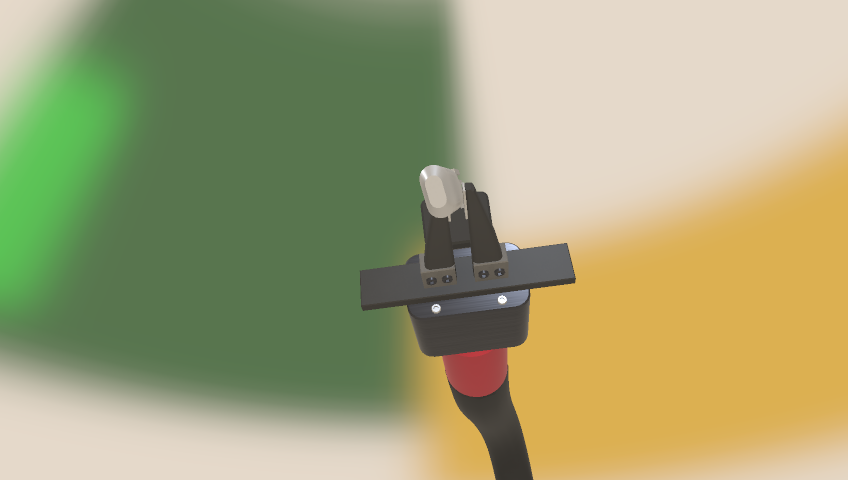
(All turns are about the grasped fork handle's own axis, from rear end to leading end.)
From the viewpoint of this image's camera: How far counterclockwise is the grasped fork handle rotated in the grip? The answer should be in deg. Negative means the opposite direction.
+9
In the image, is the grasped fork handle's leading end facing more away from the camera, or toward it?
Toward
